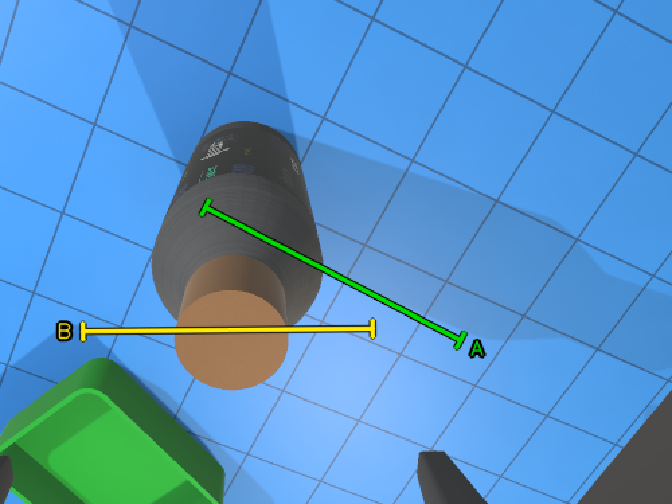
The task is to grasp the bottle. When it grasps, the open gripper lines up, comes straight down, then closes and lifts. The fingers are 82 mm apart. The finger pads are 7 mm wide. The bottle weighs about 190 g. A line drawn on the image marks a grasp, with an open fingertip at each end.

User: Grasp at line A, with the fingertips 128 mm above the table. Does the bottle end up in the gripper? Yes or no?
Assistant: No
